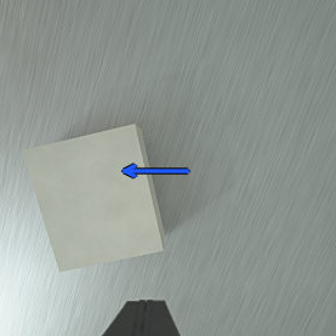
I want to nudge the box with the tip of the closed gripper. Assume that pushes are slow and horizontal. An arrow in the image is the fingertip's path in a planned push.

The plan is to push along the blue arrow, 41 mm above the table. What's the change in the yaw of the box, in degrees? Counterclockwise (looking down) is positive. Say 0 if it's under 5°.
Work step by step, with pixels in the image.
The push goes from (187, 171) to (124, 170).
In the image, it goes mostly left.
The center of mass is at (101, 198).
The push's line passes above the center of mass.
Pushing left, above the center of mass, turns it counterclockwise.
Answer: 12
